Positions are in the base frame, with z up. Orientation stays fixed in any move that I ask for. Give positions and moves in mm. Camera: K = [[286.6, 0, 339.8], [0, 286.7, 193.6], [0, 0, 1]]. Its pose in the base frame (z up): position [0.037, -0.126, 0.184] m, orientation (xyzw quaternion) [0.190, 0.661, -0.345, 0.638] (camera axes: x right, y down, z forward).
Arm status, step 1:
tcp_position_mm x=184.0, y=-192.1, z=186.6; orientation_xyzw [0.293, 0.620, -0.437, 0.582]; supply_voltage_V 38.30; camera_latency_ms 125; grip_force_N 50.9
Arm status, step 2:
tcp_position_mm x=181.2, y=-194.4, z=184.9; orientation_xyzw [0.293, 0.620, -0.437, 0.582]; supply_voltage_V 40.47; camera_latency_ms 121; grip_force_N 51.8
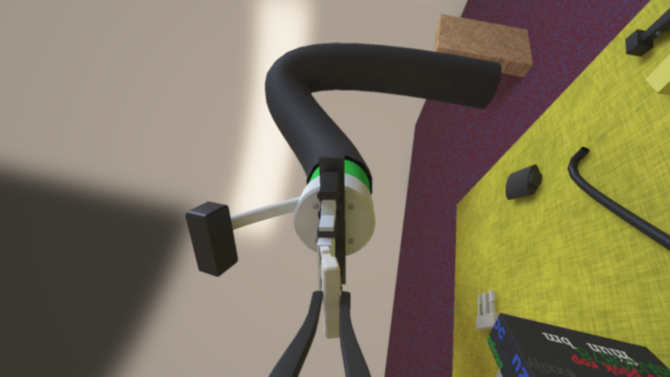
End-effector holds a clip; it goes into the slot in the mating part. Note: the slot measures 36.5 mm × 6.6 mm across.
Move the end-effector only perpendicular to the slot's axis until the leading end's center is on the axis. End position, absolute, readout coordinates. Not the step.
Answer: x=185.0, y=-192.4, z=184.6
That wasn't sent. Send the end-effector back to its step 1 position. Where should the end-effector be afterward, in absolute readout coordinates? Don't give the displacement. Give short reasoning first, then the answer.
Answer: Now at x=181.2, y=-194.4, z=184.9
Move by x=2.8, y=2.3, z=1.7
x: 181.2 + 2.8 = 184.0
y: -194.4 + 2.3 = -192.1
z: 184.9 + 1.7 = 186.6
Final answer: x=184.0, y=-192.1, z=186.6
